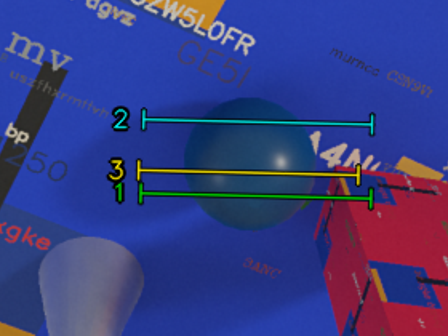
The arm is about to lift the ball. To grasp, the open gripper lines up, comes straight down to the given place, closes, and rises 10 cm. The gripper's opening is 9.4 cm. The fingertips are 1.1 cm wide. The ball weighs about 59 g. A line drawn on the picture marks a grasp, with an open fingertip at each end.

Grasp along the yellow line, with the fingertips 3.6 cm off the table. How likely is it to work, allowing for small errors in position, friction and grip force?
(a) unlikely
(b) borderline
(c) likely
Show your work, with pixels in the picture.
Open fingertips: [138, 170] and [358, 175]
Way in: clear.
The fingers overlap it by 2.2 cm from their tips.
Width at the pads: 5.4 cm
Once gripped, the pads press on it about 10° from head-on.
Weight: about 59 g
Center of mass: [249, 163], 0.1 cm horizontally from the middle of where it's gripped
The pads can hold that.
Answer: c
